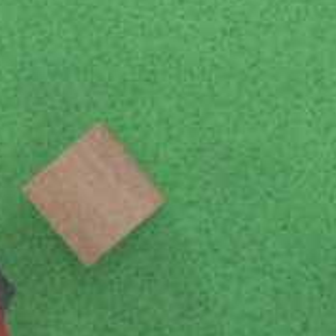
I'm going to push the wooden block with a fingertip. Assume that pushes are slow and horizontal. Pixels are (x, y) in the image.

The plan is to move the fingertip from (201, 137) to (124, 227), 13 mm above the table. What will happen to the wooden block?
It slides, and turns clockwise by about 35° (seen from above).
